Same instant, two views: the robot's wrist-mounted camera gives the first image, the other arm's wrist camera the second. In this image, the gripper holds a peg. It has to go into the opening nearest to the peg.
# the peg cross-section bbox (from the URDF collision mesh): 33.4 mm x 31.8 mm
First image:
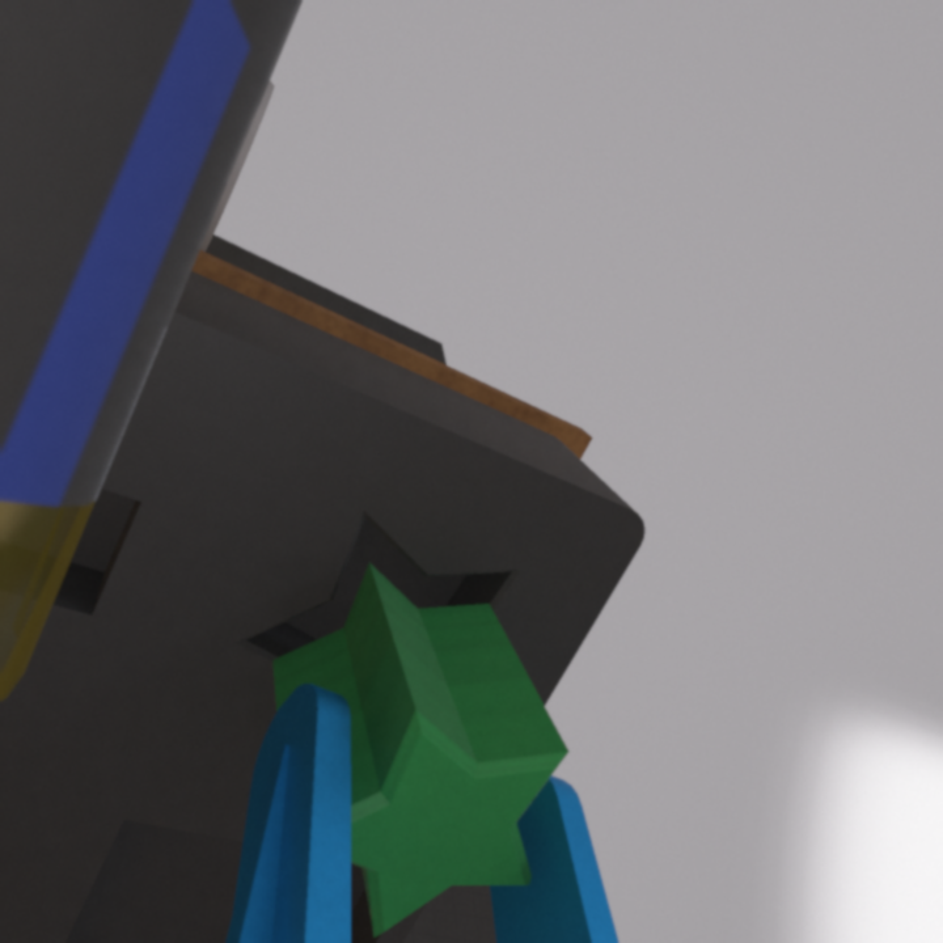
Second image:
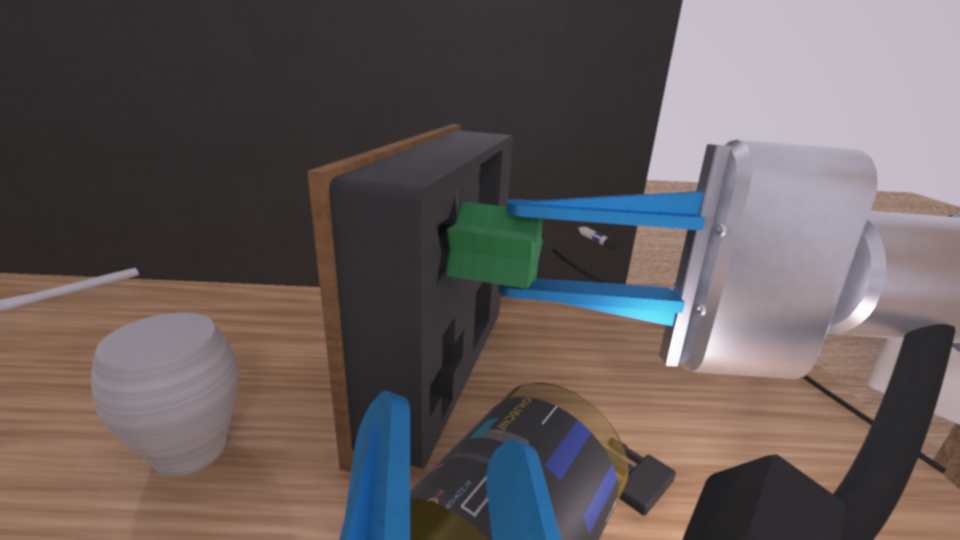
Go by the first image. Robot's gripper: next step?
It's lined up and straight, so guide it straight in.
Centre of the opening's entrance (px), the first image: x=391, y=643
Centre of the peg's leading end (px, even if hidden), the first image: x=388, y=656
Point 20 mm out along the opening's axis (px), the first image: x=417, y=725
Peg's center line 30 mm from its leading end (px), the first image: x=429, y=794
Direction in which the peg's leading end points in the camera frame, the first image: [-0.26, -0.37, 0.89]
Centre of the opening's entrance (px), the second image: x=451, y=242
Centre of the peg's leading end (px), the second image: x=454, y=241
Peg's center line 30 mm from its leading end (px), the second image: x=522, y=250
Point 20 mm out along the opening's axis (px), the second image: x=495, y=248
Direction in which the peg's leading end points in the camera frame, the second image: [-0.96, -0.15, 0.22]
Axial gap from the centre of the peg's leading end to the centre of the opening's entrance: 1.2 mm
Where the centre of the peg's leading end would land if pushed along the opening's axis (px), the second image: x=452, y=240
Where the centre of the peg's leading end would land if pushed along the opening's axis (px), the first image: x=387, y=651
